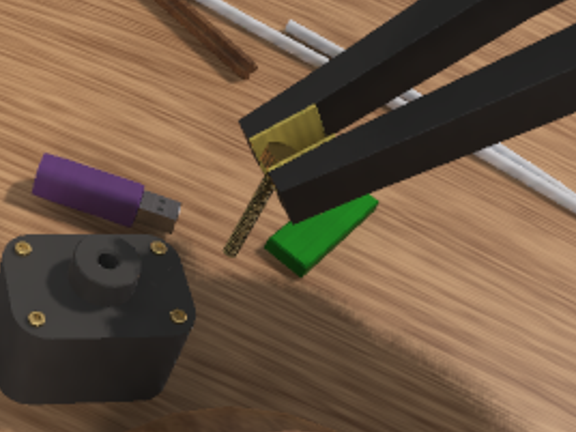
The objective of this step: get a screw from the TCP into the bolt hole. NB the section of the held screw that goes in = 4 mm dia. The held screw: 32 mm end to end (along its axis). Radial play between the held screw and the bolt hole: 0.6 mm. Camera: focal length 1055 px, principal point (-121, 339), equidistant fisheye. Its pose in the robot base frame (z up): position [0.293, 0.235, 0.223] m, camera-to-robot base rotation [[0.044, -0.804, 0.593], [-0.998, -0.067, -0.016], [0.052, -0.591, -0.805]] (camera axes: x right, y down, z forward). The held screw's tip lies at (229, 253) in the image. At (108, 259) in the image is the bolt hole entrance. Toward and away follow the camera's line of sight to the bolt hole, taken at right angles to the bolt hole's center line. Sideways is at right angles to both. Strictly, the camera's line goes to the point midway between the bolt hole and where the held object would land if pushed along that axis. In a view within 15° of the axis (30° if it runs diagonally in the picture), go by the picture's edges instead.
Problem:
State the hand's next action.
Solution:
Tilt the screw's top 5° left and 10° towards the camera, pivoting on its tip. Move the screw 27 mm left and 16 mm towards the camera. Then slide it straight in.
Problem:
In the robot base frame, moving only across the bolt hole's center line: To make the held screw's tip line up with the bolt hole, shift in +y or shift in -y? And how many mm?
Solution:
+y, 32 mm
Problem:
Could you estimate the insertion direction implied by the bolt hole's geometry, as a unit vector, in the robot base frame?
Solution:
[0.00, 0.00, -1.00]
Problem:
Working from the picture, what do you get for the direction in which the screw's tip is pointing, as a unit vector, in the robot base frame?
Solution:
[-0.12, 0.16, -0.98]
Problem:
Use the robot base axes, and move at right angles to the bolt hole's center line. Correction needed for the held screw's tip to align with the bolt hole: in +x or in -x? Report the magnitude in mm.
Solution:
-x, 4 mm
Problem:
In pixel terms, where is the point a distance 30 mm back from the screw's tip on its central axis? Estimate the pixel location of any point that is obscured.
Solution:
(281, 160)
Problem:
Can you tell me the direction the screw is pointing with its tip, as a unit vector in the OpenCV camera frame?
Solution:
[-0.21, 0.67, 0.71]
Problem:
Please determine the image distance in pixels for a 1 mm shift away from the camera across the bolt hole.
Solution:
3.0
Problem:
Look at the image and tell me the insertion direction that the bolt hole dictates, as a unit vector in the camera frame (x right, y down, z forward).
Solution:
[-0.05, 0.59, 0.80]
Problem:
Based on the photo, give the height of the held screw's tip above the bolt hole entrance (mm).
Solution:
1 mm
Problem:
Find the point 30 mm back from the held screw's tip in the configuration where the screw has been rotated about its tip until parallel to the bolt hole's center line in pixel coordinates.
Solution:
(267, 167)
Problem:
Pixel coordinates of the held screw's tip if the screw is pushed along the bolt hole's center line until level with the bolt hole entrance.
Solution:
(227, 256)
